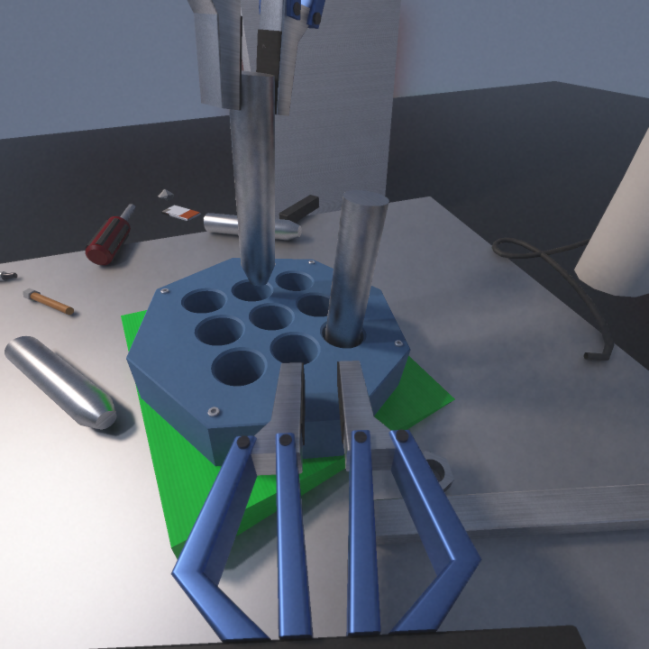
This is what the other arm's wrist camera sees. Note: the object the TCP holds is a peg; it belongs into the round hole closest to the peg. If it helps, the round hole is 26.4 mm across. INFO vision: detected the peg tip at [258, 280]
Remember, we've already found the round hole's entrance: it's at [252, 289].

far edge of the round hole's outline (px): [252, 279]
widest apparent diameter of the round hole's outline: 38 px
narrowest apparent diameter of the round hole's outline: 20 px
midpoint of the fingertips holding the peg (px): [248, 110]
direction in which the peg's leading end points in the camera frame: [-0.09, 0.77, 0.63]
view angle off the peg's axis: 57 degrees
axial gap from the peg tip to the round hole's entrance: 10.6 mm
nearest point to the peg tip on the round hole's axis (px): [252, 276]
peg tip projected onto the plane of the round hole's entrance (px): [259, 294]
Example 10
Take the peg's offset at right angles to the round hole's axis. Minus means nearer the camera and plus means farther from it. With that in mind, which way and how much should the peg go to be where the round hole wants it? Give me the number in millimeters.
+5.8 mm
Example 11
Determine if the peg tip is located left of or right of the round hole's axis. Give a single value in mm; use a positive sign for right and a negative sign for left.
4.4
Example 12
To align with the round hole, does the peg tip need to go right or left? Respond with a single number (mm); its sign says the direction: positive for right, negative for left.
-4.4
